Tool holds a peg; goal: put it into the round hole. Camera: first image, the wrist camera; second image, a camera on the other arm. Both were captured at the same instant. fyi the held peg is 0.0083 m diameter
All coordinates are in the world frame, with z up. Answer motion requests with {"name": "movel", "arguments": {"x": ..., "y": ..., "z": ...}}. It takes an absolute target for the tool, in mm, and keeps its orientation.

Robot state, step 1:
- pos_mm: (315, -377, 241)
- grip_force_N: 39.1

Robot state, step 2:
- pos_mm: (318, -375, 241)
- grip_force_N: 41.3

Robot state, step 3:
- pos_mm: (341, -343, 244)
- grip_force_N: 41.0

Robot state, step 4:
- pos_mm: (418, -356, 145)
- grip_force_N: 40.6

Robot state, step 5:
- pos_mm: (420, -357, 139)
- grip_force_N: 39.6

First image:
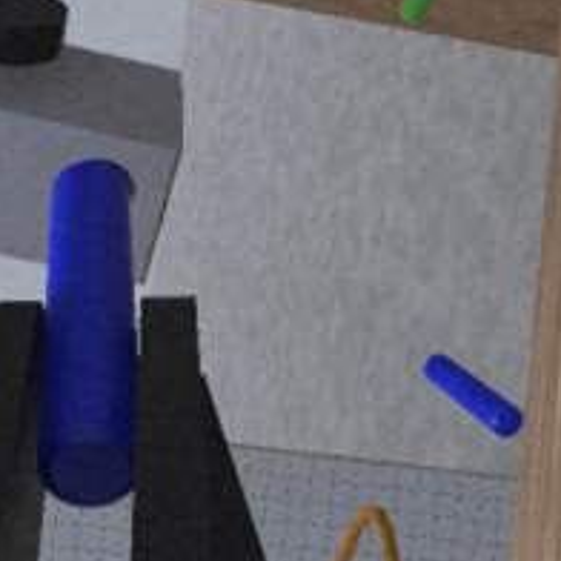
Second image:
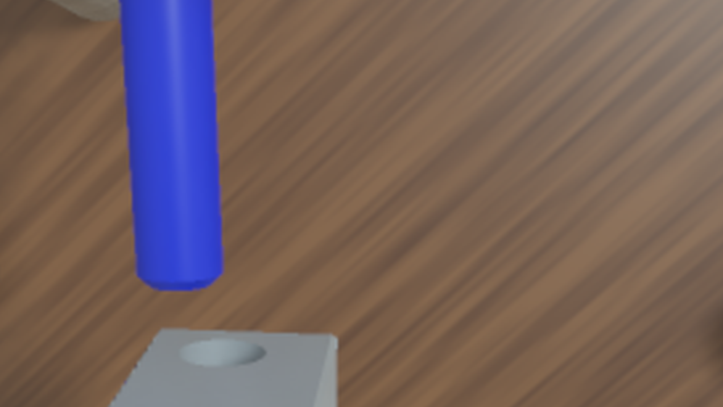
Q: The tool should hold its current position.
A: {"name": "movel", "arguments": {"x": 420, "y": -357, "z": 139}}
